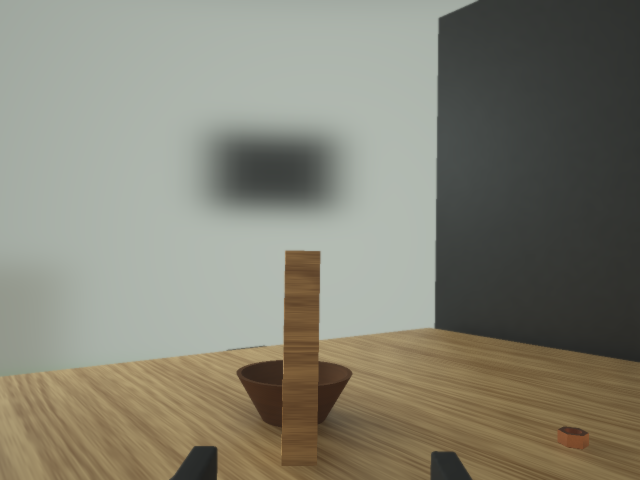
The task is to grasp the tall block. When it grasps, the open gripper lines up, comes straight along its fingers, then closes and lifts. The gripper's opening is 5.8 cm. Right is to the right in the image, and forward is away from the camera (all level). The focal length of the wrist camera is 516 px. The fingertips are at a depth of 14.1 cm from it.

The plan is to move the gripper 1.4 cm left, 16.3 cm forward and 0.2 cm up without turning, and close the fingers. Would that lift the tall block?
Yes
